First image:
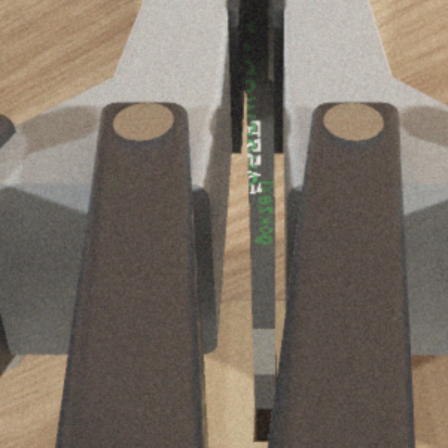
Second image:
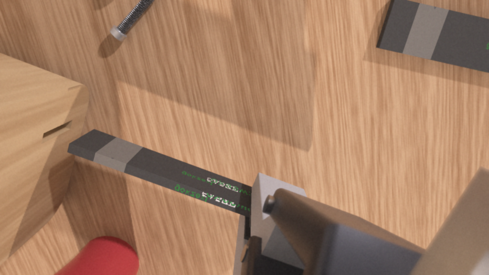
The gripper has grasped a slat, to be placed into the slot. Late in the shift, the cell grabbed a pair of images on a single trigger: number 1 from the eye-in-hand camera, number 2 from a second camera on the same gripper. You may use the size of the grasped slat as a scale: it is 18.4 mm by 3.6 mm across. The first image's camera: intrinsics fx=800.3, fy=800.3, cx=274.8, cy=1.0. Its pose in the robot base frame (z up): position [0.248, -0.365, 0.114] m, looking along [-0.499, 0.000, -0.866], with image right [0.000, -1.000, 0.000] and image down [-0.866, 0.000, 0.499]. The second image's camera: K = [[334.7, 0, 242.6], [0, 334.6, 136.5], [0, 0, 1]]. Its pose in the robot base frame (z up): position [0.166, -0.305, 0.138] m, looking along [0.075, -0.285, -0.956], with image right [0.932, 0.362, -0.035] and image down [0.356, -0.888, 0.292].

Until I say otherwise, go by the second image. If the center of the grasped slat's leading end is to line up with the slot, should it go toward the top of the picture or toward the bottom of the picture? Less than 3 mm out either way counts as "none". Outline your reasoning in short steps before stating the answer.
Leading end at [81, 139], slot at [57, 131]
Gap along the axis ≈ 8.9 mm
Pushed straight in, it lands at [58, 131]
Its miss has a component of 0.1 px toward the bottom of the picture
Scale that way ≈ 2.75 px/mm
Offset = 0.1 / 2.75 = 0.0 mm
Answer: none
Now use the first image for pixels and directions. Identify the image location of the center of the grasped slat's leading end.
[265, 361]
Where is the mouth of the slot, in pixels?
[265, 392]
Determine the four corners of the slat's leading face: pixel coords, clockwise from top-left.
[256, 318], [275, 318], [275, 409], [254, 409]
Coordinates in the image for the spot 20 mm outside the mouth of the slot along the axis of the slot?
[264, 320]
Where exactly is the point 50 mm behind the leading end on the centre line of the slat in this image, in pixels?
[262, 145]
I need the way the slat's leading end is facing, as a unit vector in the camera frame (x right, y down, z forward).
[0.00, 0.87, 0.50]
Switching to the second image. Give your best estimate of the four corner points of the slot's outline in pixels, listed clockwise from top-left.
[43, 133], [72, 119], [70, 129], [41, 144]
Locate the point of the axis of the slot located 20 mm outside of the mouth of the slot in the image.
[109, 150]
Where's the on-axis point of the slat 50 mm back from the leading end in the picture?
[207, 185]
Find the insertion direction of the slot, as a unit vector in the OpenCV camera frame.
[-0.93, -0.36, -0.07]
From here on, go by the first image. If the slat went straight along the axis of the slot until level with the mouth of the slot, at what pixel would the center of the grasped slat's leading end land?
[265, 392]
